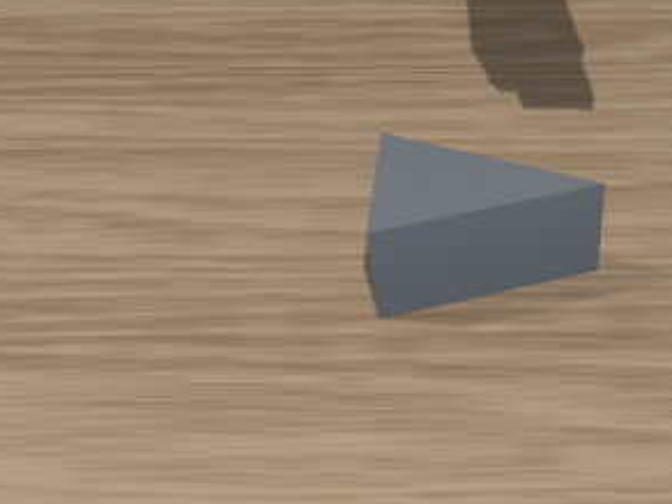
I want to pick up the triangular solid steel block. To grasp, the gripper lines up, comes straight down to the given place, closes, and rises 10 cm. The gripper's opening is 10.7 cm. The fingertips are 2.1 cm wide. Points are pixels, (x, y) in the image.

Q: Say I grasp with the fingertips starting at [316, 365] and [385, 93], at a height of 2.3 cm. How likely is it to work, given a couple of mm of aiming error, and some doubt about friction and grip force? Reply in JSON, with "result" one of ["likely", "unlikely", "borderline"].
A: {"result": "borderline"}
